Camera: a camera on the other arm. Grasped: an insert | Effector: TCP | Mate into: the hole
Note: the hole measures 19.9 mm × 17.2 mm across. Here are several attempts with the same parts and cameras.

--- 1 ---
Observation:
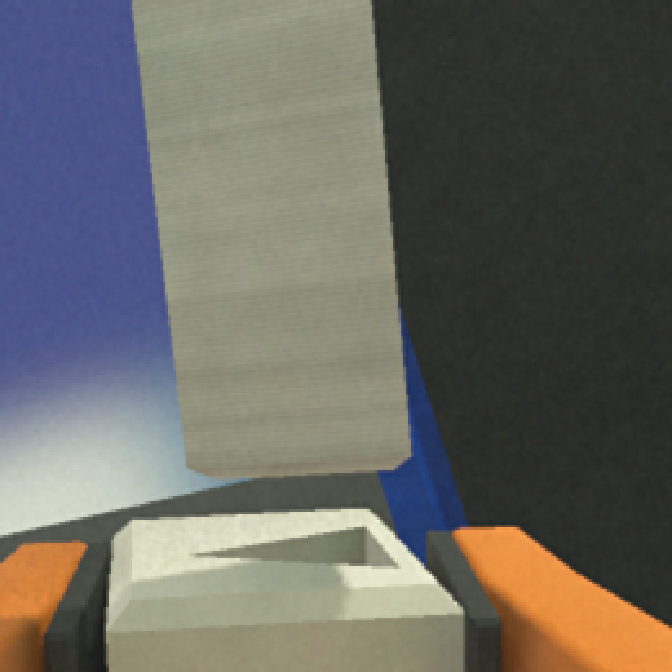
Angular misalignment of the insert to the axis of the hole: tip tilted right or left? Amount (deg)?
right, 4 degrees
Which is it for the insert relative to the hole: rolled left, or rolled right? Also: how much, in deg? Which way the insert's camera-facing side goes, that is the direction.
0 degrees
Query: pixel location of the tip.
(324, 467)

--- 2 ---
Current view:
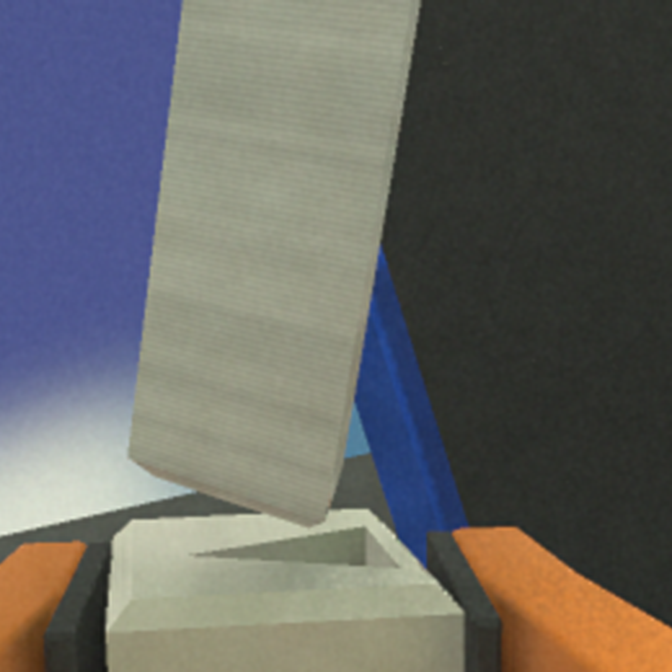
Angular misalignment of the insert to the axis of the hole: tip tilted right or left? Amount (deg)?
left, 10 degrees
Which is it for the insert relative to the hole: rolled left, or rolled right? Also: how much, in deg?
left, 11 degrees
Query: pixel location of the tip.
(262, 495)

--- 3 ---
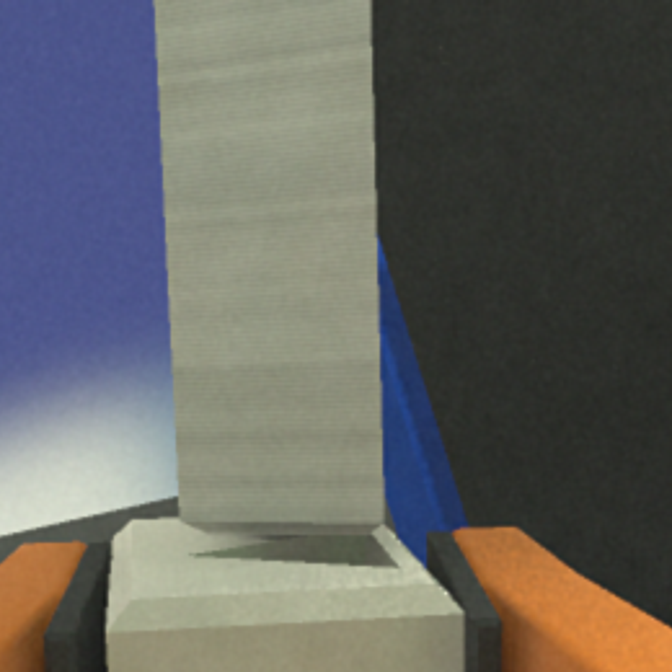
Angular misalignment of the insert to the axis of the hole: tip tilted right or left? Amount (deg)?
0 degrees
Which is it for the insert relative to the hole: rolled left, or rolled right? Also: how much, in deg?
0 degrees
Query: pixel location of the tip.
(305, 528)

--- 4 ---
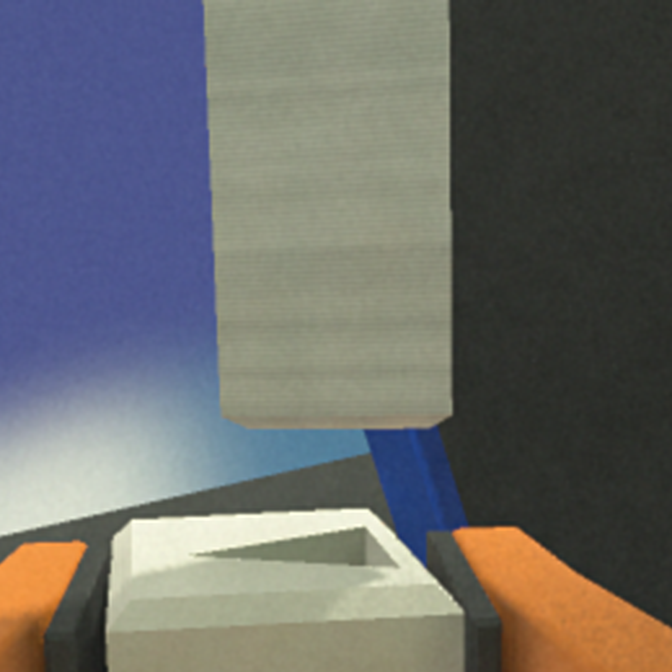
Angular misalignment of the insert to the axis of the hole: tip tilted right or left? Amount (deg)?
0 degrees
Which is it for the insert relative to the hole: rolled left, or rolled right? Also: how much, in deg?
right, 10 degrees
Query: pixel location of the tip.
(349, 422)

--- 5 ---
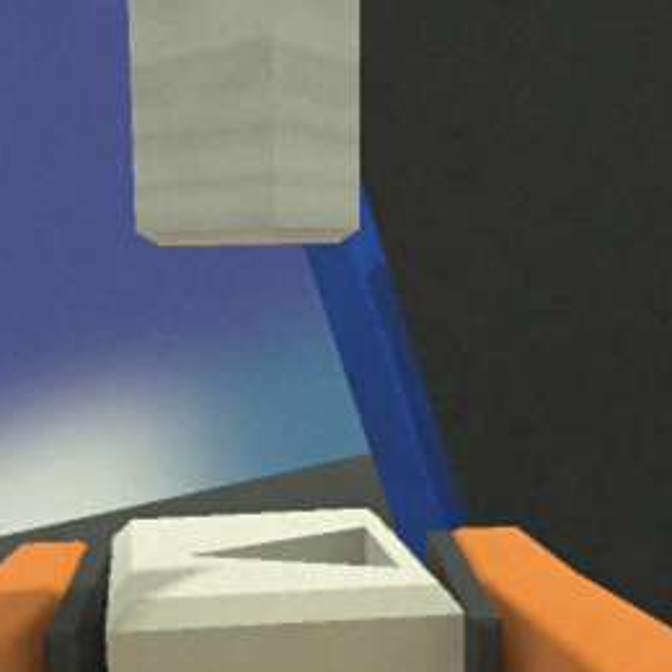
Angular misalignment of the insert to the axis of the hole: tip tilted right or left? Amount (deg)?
left, 1 degree
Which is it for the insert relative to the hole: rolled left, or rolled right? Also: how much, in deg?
left, 27 degrees
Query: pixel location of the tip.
(256, 243)

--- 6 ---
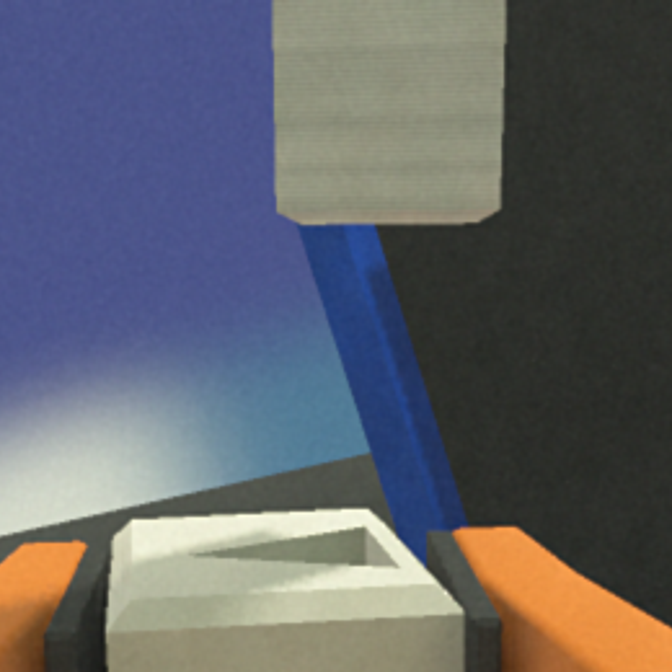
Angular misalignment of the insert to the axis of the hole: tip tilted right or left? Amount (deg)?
left, 1 degree
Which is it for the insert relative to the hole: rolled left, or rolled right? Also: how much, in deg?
right, 15 degrees
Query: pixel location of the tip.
(392, 218)

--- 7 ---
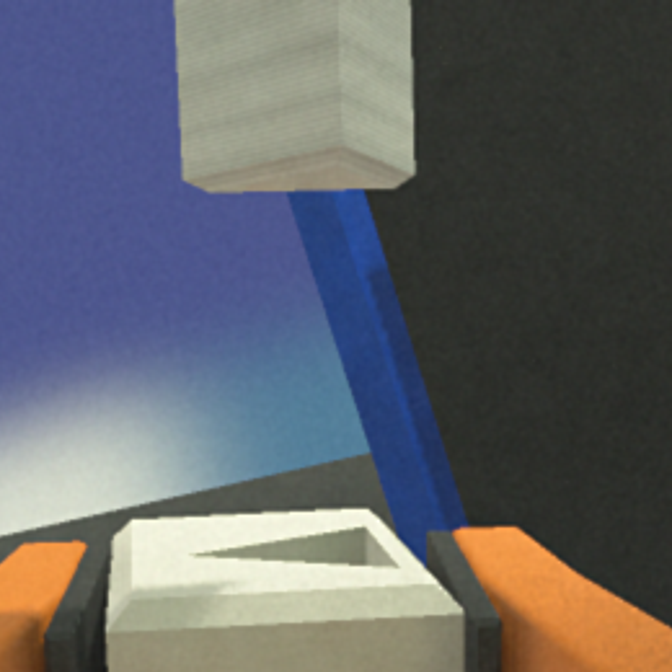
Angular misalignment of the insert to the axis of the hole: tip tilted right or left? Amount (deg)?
0 degrees
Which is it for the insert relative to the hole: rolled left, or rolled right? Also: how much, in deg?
left, 25 degrees
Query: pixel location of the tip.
(313, 182)

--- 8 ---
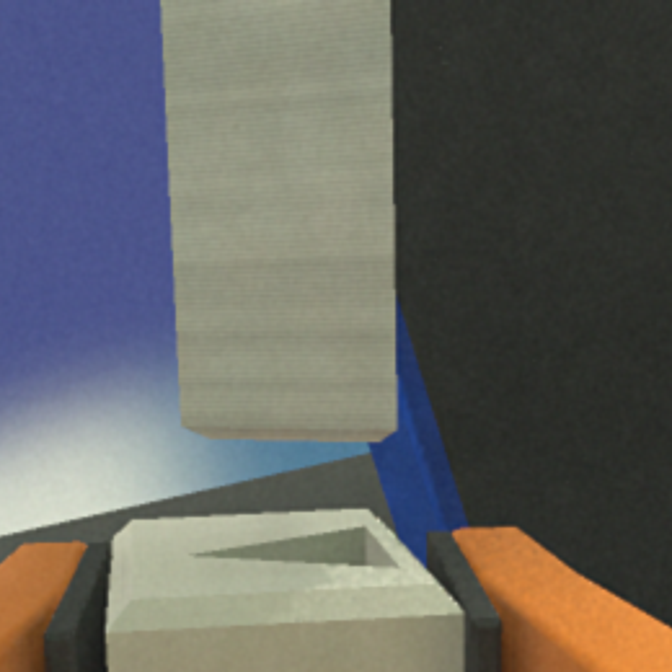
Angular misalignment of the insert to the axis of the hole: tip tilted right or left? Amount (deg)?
0 degrees
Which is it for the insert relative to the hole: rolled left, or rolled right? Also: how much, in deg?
0 degrees
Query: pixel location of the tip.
(313, 434)
